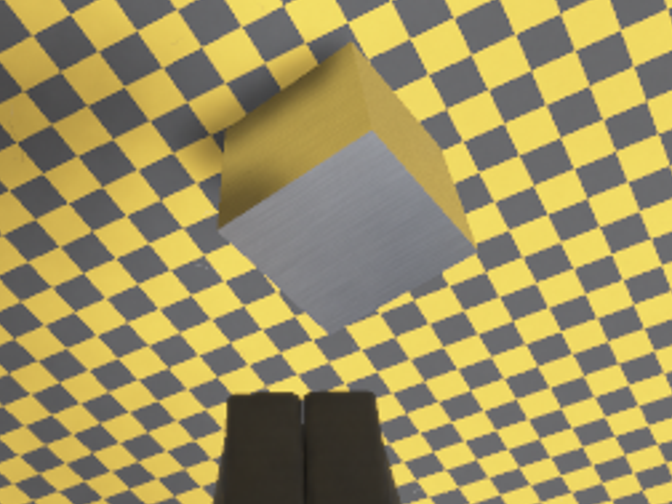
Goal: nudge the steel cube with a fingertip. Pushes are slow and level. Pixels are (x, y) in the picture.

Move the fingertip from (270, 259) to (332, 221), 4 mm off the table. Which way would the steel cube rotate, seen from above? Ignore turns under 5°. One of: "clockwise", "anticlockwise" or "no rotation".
anticlockwise
